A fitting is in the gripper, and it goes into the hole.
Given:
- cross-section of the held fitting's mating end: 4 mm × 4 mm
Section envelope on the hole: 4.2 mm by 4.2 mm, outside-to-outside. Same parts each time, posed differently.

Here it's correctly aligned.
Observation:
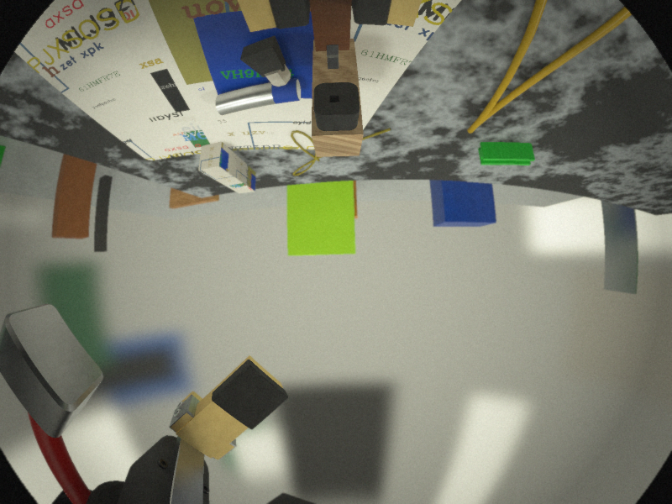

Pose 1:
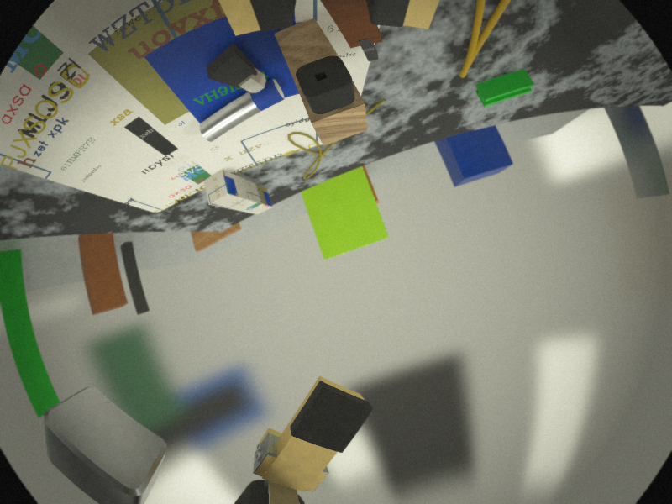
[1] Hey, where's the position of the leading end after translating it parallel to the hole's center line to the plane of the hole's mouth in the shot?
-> (373, 68)

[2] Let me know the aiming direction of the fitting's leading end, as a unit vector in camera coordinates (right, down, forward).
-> [0.37, -0.14, 0.92]

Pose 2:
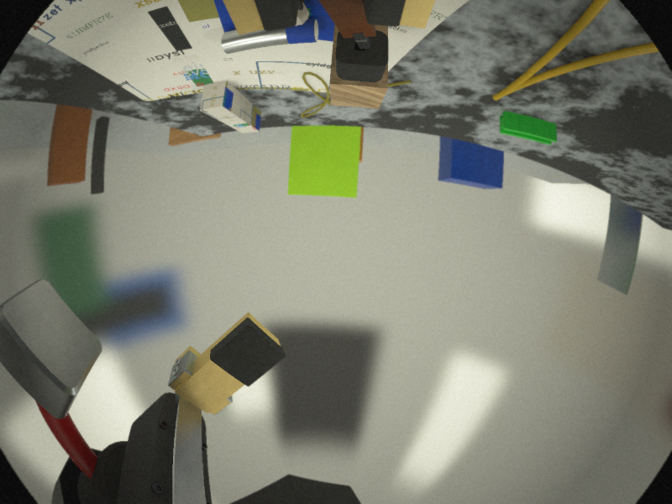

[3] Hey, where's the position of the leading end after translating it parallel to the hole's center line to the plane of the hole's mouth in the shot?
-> (364, 47)

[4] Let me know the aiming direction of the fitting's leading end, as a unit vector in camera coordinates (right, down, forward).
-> [0.29, -0.36, 0.88]

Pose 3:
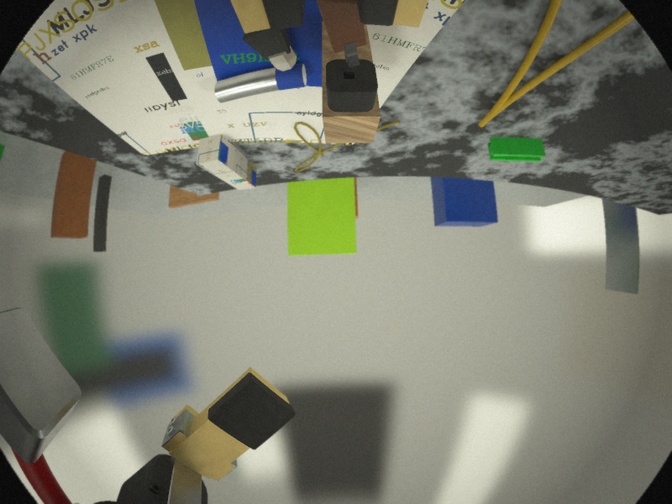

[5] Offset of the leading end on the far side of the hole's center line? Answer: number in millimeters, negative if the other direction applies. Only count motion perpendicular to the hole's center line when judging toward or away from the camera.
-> -0.4

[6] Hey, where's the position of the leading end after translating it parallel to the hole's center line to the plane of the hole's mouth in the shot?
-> (352, 76)

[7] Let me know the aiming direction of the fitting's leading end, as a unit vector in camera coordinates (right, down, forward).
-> [0.18, -0.05, 0.98]

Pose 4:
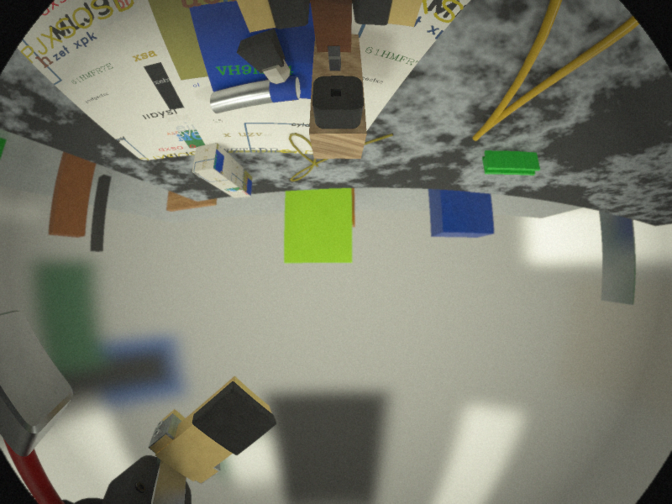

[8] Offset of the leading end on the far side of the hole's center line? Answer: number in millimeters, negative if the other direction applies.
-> 3.0

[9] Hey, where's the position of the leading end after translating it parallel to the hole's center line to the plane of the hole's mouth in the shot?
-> (335, 87)

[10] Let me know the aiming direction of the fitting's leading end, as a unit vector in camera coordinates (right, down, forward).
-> [0.03, 0.02, 1.00]

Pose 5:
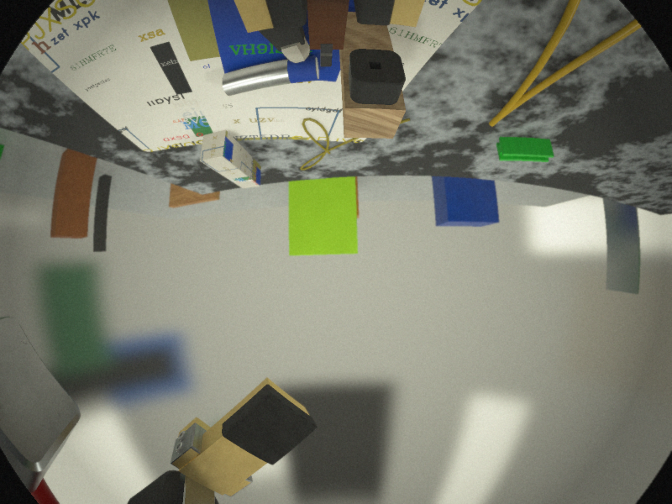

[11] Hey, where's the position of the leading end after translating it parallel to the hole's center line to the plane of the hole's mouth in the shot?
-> (326, 63)

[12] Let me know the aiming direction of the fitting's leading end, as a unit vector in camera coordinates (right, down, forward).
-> [-0.05, -0.07, 1.00]

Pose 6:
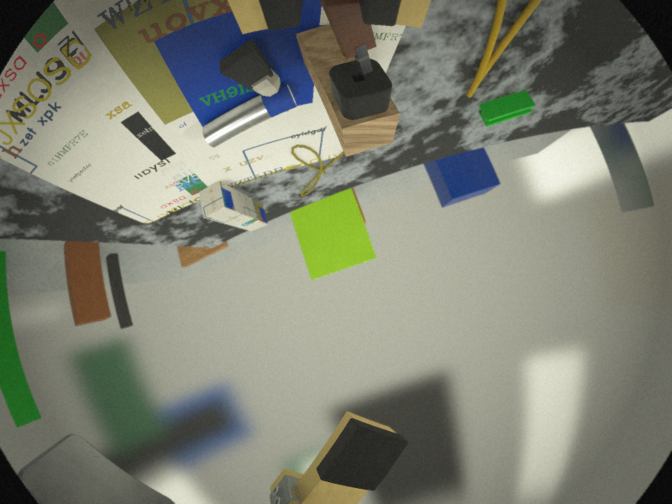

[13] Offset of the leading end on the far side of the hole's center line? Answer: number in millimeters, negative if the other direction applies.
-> 0.6

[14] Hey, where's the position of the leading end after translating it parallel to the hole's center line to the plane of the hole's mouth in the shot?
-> (365, 76)

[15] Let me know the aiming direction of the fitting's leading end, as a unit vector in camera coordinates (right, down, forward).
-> [0.29, 0.12, 0.95]

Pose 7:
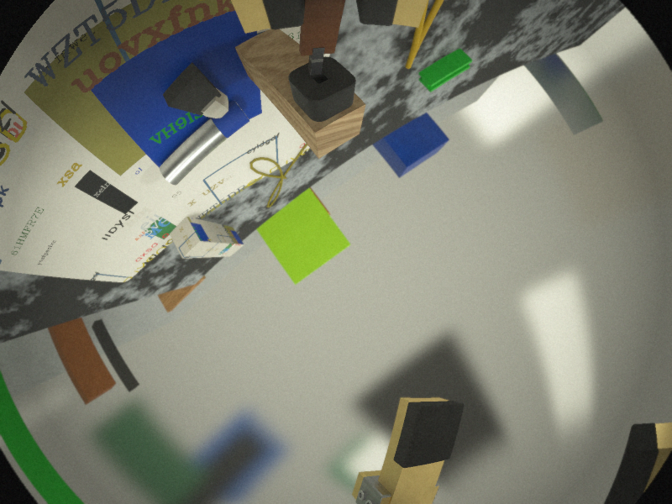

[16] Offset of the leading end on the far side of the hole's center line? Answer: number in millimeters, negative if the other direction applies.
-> 2.6

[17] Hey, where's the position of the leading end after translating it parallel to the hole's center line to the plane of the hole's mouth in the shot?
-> (314, 74)

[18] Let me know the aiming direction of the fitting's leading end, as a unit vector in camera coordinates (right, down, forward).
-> [-0.15, 0.10, 0.98]
